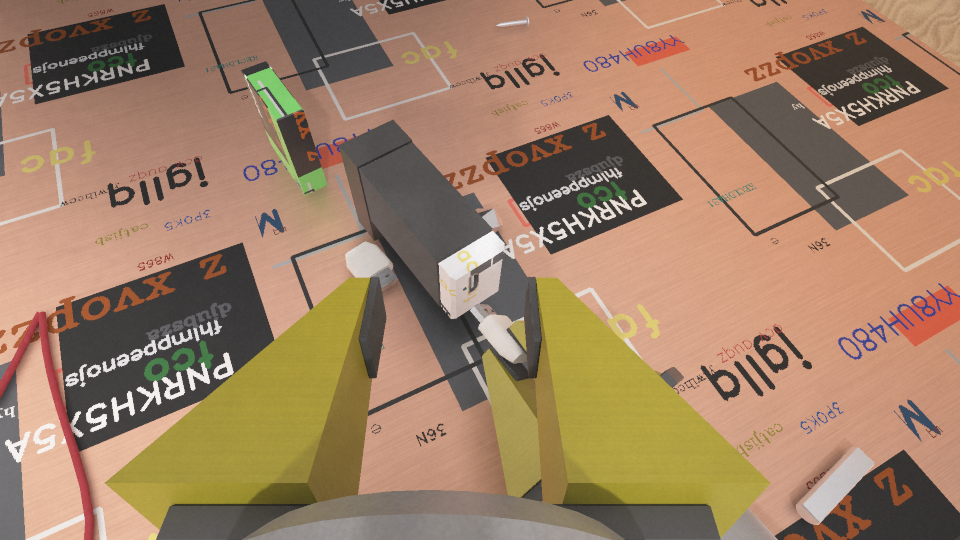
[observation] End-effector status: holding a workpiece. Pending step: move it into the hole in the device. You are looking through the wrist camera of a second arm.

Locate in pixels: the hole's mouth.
(473, 282)
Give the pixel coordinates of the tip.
(480, 307)
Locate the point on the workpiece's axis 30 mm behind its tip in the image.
(522, 356)
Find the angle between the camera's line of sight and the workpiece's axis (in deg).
68 degrees
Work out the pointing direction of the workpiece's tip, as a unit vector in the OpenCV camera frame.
[-0.60, -0.68, 0.42]
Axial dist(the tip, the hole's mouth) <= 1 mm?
no
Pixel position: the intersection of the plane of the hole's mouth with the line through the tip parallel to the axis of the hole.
(465, 289)
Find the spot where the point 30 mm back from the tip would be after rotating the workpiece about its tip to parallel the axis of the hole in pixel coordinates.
(522, 357)
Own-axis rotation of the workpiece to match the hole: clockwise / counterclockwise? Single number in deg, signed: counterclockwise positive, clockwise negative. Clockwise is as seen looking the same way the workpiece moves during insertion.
-38
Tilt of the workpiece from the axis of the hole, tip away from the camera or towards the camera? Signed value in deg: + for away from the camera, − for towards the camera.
+1
